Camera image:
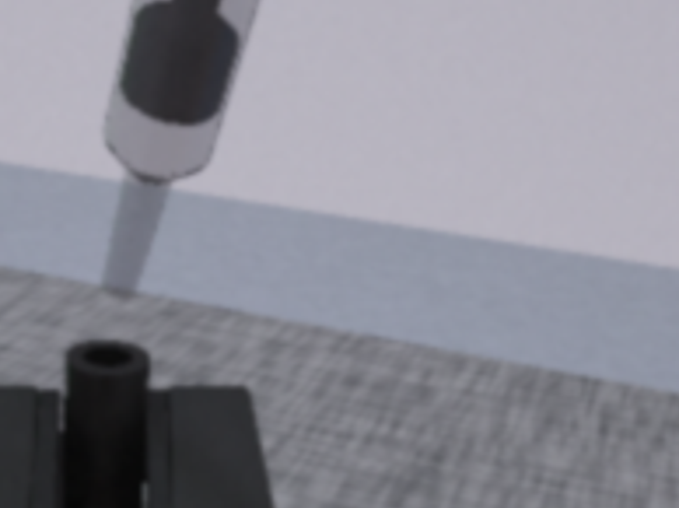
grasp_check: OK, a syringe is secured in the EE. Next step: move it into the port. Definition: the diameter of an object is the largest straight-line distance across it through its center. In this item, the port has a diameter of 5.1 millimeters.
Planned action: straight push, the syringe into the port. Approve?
Not yet. Swing the syringe's back end 10° left and 21° away from the camera, pivoting on its tip. Shift the syringe 1 mm left and 1 mm toward the camera. Then slide it straight in.

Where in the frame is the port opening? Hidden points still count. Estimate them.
(107, 356)

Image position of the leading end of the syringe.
(118, 286)

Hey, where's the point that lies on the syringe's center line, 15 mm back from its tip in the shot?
(151, 164)

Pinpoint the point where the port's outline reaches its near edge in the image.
(107, 367)

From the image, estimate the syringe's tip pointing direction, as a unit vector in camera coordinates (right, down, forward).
[-0.20, 0.61, 0.77]

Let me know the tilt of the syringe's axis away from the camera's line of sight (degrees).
48

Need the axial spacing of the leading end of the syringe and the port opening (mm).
7

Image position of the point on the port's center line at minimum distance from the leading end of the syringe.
(109, 290)

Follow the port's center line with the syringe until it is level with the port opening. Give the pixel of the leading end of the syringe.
(116, 352)
